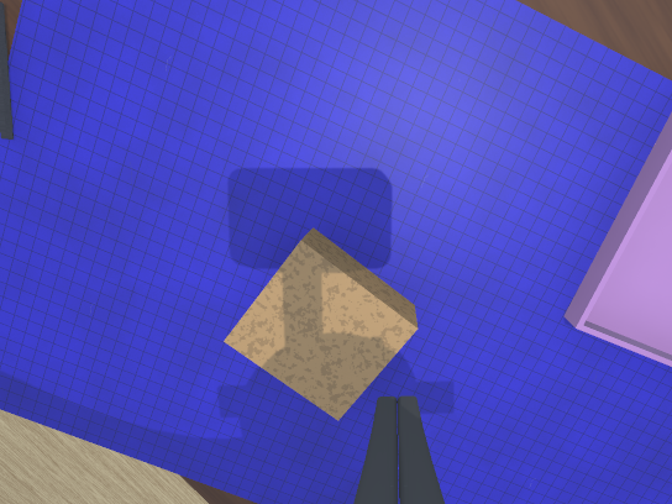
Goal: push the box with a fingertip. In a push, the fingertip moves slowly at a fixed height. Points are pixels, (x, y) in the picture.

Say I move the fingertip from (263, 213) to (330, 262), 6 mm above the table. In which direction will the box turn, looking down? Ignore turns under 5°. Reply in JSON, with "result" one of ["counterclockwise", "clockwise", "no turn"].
{"result": "clockwise"}
